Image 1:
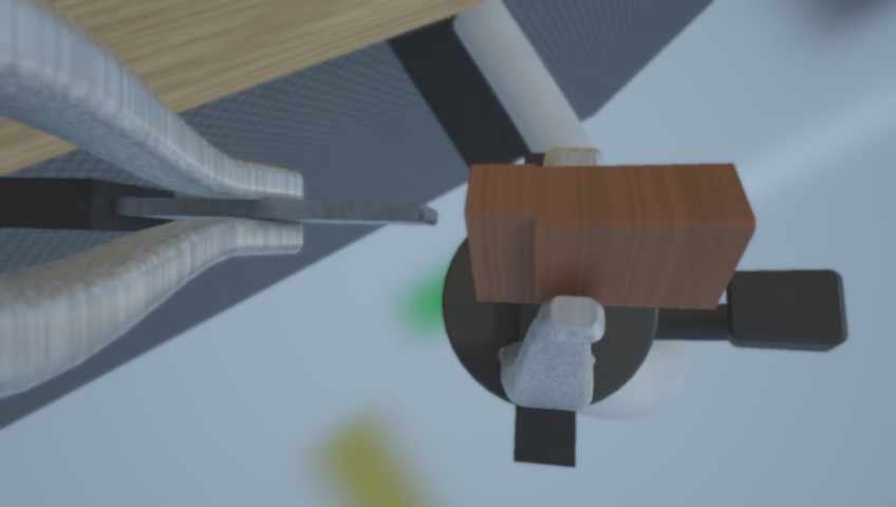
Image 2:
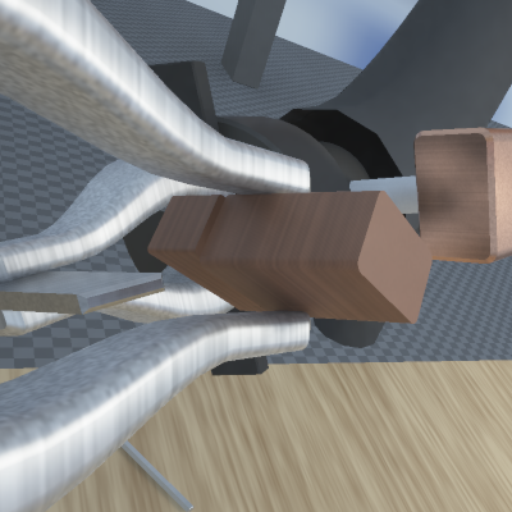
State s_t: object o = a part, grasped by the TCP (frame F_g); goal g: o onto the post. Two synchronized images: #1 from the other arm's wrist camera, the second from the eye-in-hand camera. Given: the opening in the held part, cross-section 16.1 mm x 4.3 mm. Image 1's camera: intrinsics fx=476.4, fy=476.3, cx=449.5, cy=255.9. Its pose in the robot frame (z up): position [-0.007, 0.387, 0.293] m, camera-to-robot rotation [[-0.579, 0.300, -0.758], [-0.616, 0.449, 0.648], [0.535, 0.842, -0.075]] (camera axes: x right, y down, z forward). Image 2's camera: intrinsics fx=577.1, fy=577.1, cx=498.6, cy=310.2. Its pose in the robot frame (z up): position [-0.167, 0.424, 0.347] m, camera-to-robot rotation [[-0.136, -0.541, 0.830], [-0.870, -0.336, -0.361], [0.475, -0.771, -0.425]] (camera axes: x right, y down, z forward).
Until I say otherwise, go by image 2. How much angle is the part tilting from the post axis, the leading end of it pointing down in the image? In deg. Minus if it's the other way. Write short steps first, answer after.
Leading end at [209, 257]
30 mm back along its center line: [355, 260]
If it were straight, that would be at [351, 257]
The difference has a component of 2.4 px down in the image
At about 6.33 px/mm, that's 2.4 / 6.33 = 0.4 mm
Its rear end leans asin(0.4 / 30) = 1° that way, so its leading end points up in the image
Answer: -1
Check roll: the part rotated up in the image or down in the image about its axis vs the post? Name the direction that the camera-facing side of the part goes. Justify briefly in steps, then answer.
Across its leading end, its midline runs from [197, 284] to [220, 231]
Matched to the post, that would run from [214, 286] to [203, 226]
So it's rolled about 41° up in the image
Answer: Up
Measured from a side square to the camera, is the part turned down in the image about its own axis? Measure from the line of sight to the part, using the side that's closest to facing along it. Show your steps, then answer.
Across its leading end, its midline runs from [197, 284] to [220, 231]
Square to the camera, that would run from [209, 287] to [208, 226]
So it's rolled about 29° up in the image
Answer: No
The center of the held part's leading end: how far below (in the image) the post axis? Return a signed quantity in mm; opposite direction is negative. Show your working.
Leading end at [209, 257], post at [127, 292]
Gap along the axis ≈ 9.1 mm
Pushed straight on, it lands at [171, 257]
Its miss has a component of 36.2 px up in the image
Scale that way ≈ 5.7 px/mm
Offset = 36.2 / 5.7 = 6.4 mm
Answer: -6.4
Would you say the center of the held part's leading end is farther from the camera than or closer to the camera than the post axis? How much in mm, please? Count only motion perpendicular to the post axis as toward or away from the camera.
Farther, 8.5 mm
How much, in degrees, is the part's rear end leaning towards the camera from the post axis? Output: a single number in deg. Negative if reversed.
-2
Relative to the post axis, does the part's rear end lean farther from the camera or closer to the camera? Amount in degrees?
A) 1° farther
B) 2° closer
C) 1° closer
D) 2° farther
D
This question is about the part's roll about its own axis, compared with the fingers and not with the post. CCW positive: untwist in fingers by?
+27°
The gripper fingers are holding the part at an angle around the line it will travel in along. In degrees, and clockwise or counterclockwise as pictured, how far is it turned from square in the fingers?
27 degrees, clockwise
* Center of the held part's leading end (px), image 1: [473, 237]
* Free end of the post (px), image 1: [431, 215]
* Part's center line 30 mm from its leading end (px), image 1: [666, 238]
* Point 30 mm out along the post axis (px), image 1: [596, 218]
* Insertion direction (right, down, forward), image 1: [-0.99, -0.03, 0.15]
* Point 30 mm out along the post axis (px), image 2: [266, 297]
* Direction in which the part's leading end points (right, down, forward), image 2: [-0.94, -0.05, 0.33]
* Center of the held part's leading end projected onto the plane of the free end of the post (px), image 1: [420, 235]
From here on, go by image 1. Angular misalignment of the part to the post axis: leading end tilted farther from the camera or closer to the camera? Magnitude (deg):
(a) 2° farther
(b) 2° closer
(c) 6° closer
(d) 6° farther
a
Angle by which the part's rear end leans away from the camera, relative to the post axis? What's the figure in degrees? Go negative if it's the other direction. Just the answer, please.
-2
